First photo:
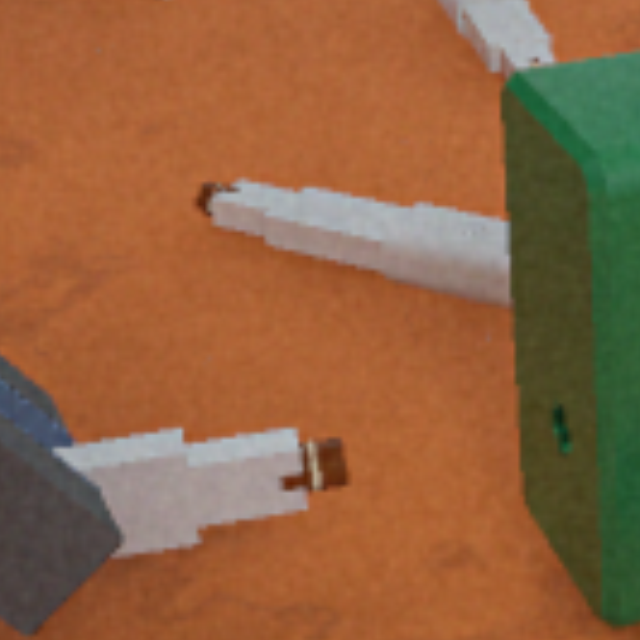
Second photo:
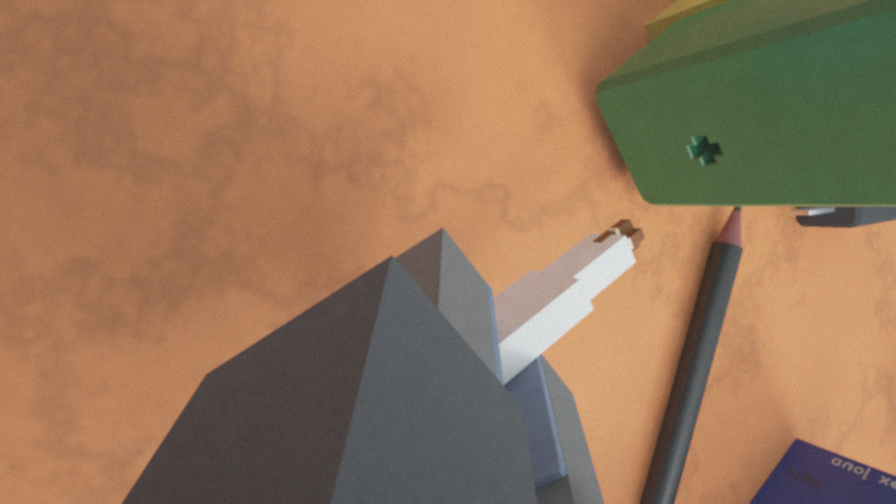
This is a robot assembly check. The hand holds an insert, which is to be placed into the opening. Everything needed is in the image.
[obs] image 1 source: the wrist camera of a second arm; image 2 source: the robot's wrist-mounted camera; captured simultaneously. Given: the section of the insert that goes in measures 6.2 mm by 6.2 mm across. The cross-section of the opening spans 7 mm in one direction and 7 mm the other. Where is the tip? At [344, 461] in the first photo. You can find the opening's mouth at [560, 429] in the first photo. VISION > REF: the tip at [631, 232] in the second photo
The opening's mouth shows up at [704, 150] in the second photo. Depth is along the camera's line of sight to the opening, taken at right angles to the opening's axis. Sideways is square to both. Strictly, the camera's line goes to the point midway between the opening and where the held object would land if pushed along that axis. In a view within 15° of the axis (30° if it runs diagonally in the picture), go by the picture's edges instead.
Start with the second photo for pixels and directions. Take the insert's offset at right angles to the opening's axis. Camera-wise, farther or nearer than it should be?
Nearer
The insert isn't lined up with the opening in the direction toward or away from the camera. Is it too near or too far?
Too near
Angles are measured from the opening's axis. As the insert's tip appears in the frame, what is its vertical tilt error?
Tip tilted down
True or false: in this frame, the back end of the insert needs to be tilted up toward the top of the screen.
False
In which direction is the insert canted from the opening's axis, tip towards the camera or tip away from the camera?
Away
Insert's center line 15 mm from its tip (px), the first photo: [230, 479]
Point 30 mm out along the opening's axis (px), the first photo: [343, 476]
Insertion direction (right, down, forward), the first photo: [0.94, -0.23, 0.25]
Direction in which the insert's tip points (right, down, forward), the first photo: [0.97, -0.16, 0.16]
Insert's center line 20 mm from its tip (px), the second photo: [561, 287]
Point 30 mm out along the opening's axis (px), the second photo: [621, 232]
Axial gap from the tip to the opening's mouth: 29.6 mm
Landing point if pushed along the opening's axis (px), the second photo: [713, 150]
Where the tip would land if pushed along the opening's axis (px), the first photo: [560, 415]
